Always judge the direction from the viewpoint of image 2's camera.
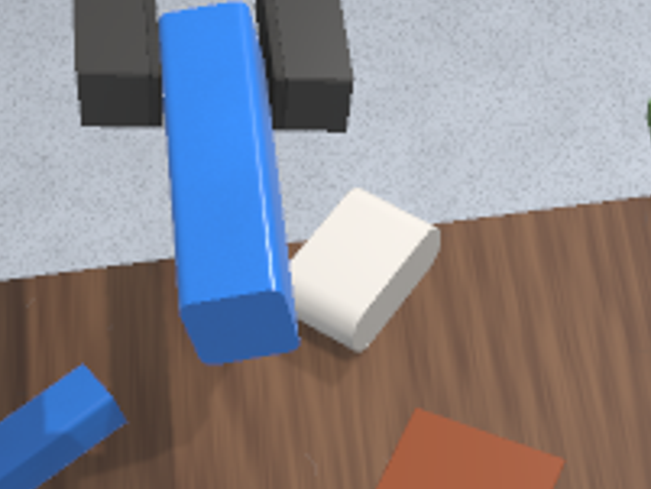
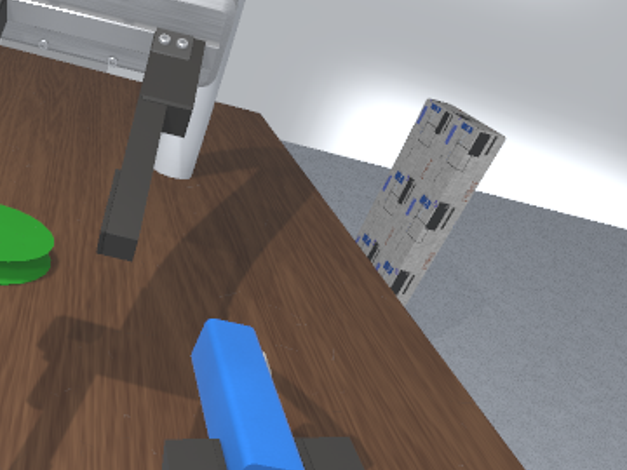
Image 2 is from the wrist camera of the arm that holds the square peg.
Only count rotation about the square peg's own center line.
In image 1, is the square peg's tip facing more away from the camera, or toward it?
toward

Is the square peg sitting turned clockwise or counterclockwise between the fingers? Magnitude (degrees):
clockwise, 14.9°

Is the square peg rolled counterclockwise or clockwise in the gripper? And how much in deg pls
clockwise, 14.9°

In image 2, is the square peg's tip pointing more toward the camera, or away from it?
away
